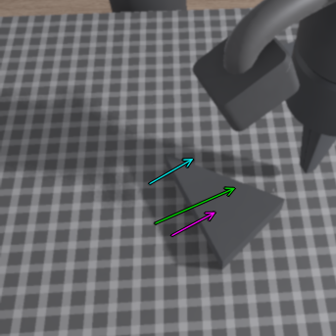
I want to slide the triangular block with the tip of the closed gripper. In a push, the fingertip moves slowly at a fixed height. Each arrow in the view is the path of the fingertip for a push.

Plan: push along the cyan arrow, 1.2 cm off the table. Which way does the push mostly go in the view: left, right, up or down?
right

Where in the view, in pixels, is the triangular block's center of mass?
(222, 207)

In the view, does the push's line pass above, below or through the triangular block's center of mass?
Above it

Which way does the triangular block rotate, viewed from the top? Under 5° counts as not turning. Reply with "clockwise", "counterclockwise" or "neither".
clockwise
